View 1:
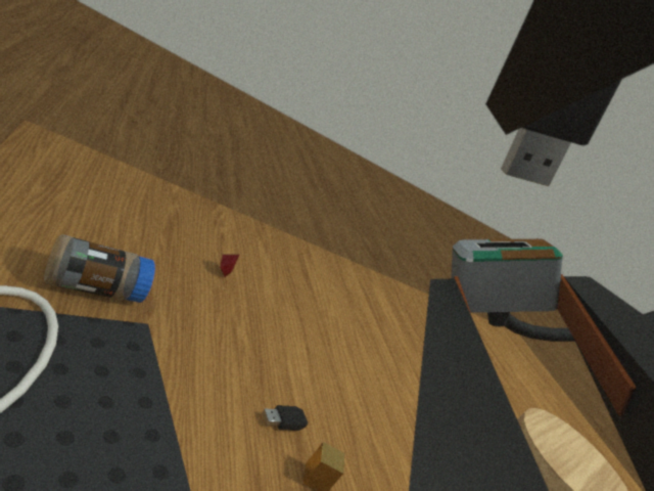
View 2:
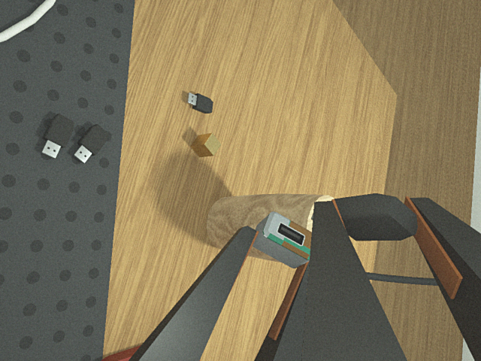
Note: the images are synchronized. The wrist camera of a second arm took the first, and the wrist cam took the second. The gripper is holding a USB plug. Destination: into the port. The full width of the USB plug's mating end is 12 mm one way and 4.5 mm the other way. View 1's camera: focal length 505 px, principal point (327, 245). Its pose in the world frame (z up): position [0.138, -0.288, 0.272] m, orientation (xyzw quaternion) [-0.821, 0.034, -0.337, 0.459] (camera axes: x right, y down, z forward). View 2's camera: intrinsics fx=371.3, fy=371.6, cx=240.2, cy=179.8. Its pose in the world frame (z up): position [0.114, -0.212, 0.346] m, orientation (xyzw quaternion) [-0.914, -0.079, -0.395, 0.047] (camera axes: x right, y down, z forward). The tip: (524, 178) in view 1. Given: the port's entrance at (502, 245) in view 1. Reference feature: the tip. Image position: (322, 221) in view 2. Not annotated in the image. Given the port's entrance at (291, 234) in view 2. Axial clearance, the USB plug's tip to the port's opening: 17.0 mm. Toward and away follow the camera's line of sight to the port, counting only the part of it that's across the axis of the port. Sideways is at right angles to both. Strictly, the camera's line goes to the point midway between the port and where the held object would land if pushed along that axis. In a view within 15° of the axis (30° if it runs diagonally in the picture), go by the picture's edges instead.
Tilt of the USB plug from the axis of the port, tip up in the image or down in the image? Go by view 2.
up
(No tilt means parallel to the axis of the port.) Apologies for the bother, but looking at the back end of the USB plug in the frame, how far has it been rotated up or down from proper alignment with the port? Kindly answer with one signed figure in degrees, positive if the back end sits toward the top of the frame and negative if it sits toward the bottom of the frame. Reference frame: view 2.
-21°
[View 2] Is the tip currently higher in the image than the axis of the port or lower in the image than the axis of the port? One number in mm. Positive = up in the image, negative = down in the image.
-3.2
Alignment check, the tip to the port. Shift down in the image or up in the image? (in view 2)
up
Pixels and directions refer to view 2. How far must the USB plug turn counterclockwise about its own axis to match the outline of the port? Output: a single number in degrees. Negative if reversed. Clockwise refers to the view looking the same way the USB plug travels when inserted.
-3
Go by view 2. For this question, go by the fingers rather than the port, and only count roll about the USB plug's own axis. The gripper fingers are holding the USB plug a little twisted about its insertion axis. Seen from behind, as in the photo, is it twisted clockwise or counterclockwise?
Clockwise
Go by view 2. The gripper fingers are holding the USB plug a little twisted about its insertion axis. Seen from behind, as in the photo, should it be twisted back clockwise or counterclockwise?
Counterclockwise
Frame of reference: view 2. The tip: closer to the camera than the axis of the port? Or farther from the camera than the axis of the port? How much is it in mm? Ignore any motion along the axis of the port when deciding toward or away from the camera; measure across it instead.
4.1 mm farther
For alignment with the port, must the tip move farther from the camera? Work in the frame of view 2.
no
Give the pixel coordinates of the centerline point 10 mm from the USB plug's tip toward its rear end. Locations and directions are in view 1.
(542, 140)
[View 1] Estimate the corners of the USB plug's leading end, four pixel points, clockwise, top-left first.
(499, 169), (542, 180), (549, 187), (505, 175)
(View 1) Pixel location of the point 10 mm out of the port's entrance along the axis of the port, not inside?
(505, 207)
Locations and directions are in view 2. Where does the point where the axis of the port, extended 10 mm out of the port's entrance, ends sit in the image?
(302, 225)
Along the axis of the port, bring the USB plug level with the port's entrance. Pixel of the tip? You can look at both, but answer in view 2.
(301, 235)
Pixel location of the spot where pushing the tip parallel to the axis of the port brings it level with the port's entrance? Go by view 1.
(519, 242)
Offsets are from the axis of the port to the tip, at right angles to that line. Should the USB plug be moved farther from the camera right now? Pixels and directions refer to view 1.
No
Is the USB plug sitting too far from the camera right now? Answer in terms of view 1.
Yes
